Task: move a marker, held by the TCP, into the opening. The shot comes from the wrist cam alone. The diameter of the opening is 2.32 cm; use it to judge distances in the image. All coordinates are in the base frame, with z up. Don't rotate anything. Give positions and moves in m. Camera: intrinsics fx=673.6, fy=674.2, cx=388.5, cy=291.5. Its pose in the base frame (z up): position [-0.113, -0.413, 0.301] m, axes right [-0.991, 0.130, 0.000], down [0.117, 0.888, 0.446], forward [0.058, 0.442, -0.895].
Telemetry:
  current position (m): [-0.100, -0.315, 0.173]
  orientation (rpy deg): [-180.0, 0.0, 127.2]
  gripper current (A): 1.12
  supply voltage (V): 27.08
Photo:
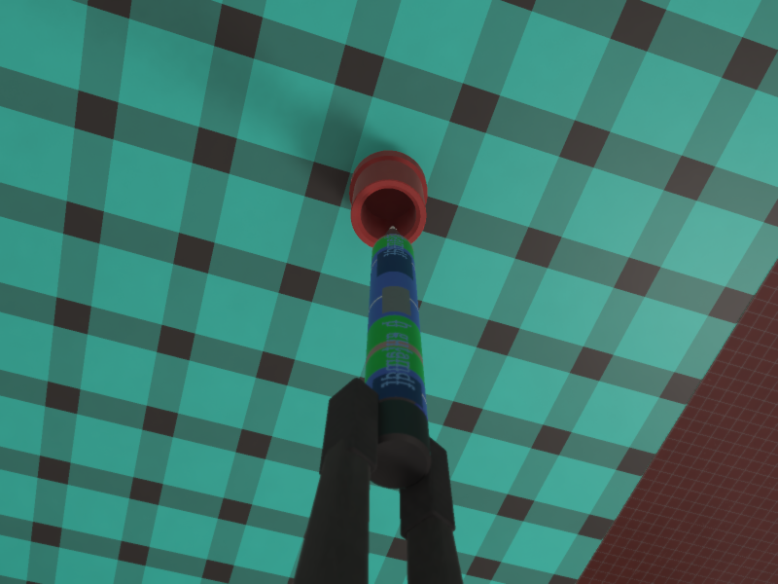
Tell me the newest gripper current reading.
1.12 A
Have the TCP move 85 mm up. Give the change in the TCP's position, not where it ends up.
[0.000, 0.000, 0.085]
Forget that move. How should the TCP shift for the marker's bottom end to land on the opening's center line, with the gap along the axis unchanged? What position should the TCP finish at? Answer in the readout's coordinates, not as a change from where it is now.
[-0.099, -0.317, 0.173]
